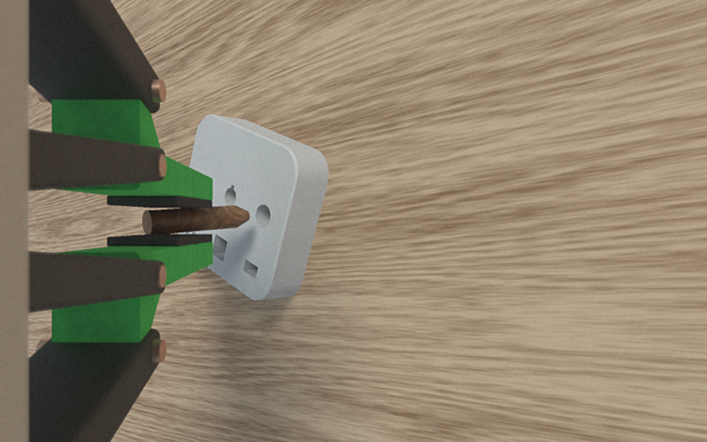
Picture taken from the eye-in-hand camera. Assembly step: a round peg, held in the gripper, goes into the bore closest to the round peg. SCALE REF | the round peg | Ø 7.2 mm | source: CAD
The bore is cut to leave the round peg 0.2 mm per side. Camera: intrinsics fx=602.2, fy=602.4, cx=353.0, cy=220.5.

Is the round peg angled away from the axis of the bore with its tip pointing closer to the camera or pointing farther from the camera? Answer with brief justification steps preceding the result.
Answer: If it were straight, the round peg would be seen about 53° from end-on
It's seen about 60° from end-on
Its tail end leans 60 - 53 = 7° farther from the camera, so its tip points closer to the camera
Final answer: closer
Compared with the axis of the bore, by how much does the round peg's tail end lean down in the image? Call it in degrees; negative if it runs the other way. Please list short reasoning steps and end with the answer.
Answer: Tip at [247, 215]
30 mm back along its center line: [155, 222]
If it were straight, that would be at [161, 215]
The difference has a component of 7.5 px down in the image
At about 3.54 px/mm, that's 7.5 / 3.54 = 2.1 mm
Its tail end leans asin(2.1 / 30) = 4° that way, so its tip points up in the image
Final answer: 4
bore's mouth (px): [262, 215]
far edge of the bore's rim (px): [255, 215]
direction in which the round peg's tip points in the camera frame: [0.76, -0.07, 0.65]
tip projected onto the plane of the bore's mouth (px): [262, 215]
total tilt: 8°
